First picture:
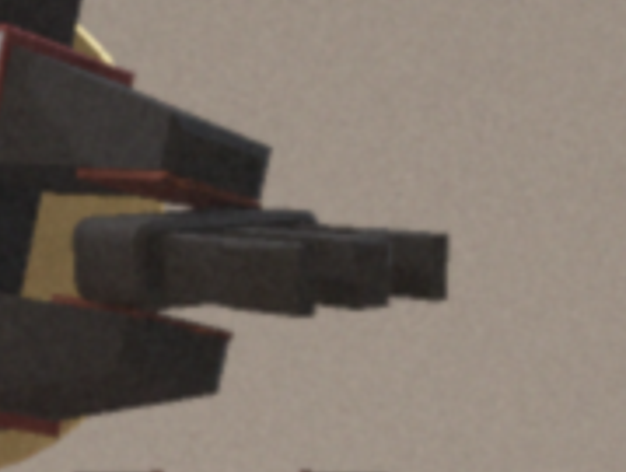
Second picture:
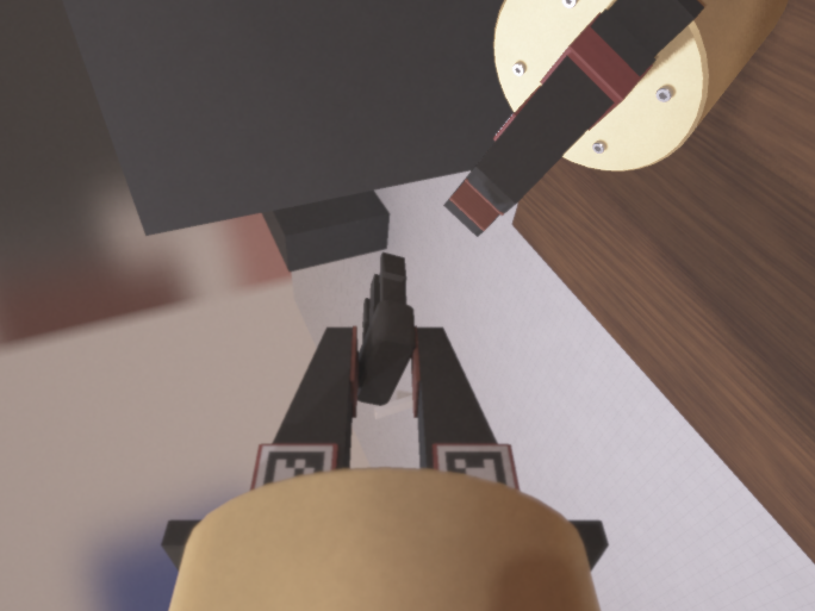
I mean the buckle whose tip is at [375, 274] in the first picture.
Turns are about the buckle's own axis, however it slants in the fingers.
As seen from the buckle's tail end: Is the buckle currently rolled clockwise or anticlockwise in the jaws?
Clockwise
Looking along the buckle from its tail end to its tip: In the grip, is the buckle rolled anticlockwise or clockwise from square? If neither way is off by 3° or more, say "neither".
Clockwise
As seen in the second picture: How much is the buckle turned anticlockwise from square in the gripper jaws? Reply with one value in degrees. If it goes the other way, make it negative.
-17
